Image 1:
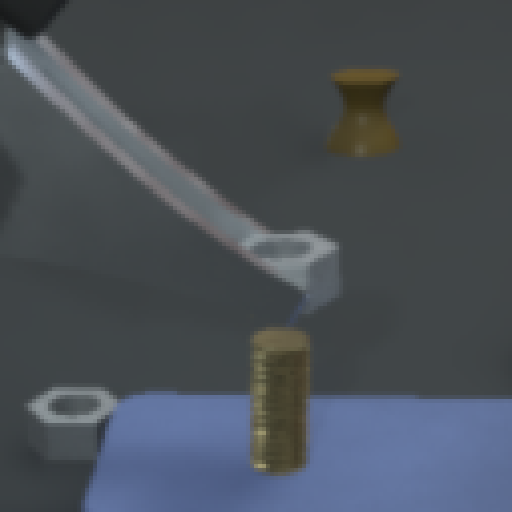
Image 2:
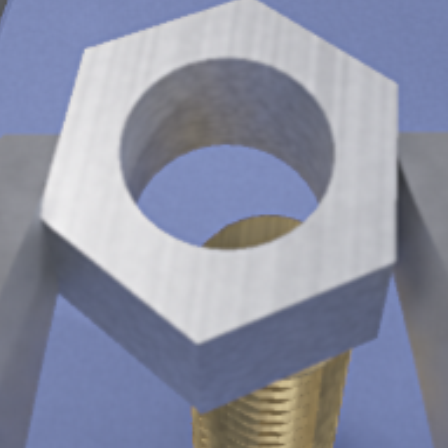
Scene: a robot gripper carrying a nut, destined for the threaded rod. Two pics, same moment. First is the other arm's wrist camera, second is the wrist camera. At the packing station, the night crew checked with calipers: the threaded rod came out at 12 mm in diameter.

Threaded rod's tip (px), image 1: (281, 337)
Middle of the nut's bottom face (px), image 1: (282, 298)
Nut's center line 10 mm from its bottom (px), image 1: (280, 249)
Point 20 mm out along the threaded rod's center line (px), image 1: (282, 240)
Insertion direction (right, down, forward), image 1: [0.07, 0.88, 0.47]
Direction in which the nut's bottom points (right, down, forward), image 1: [0.11, 0.88, 0.46]
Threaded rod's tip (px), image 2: (272, 289)
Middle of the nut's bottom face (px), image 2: (227, 231)
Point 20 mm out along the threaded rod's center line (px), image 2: (284, 119)
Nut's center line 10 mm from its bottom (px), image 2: (226, 148)
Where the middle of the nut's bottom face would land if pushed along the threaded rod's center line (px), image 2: (227, 284)
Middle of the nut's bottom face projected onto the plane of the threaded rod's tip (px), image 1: (281, 332)
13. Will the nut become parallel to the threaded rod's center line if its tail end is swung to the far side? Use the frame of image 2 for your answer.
Yes
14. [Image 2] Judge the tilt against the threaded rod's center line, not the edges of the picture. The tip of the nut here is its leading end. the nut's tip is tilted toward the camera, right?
no
